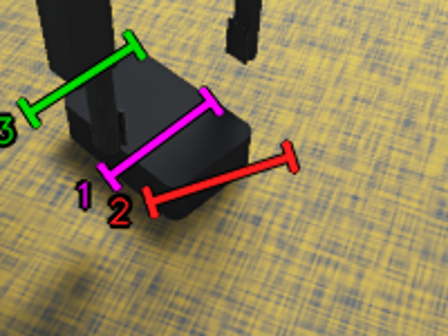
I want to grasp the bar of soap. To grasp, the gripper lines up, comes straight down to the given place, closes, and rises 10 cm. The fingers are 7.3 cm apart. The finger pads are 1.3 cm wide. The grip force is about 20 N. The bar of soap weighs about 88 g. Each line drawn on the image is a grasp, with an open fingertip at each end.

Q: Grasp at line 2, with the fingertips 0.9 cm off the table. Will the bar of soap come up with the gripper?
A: No.
